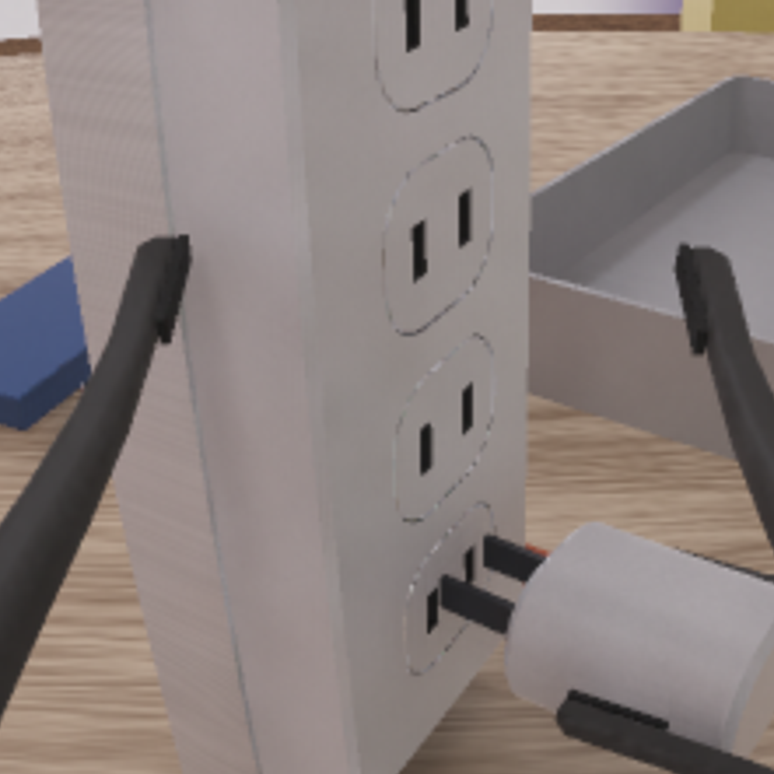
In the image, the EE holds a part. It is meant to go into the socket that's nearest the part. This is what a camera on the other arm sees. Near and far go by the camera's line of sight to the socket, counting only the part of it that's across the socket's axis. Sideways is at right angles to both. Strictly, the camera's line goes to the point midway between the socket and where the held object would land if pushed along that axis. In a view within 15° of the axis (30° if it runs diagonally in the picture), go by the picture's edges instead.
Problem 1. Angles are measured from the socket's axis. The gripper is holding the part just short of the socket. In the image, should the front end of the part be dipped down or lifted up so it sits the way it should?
down
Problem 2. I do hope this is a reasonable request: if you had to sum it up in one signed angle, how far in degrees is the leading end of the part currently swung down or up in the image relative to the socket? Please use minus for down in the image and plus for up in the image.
+3.6°
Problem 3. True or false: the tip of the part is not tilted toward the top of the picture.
False
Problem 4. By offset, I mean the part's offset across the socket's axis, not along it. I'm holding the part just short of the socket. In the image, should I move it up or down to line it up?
down
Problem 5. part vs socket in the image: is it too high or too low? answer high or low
high
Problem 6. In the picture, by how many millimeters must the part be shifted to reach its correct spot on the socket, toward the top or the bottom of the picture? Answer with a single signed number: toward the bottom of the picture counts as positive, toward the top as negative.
+3.7 mm
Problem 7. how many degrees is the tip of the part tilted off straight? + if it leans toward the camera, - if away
-3.6°
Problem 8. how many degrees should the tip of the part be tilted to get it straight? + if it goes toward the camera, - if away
+3.6°
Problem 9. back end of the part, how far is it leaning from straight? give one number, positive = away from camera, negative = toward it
-3.6°
